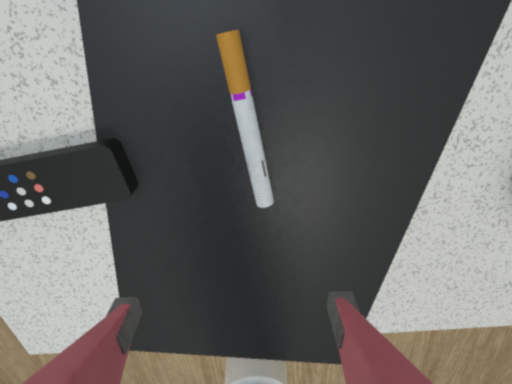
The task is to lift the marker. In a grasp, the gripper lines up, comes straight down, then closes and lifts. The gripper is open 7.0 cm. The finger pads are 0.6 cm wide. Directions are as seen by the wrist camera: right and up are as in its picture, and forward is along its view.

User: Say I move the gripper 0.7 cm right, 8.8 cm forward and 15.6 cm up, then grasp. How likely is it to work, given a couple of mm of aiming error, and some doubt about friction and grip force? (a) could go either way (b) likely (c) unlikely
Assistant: c

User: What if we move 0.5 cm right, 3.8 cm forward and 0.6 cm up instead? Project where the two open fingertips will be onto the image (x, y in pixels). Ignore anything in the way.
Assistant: (181, 264) and (319, 260)

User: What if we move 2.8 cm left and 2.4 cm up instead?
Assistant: (65, 242) and (251, 236)

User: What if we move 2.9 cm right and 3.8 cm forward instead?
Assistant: (227, 275) and (365, 271)

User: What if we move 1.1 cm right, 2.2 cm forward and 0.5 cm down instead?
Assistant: (184, 296) and (339, 292)
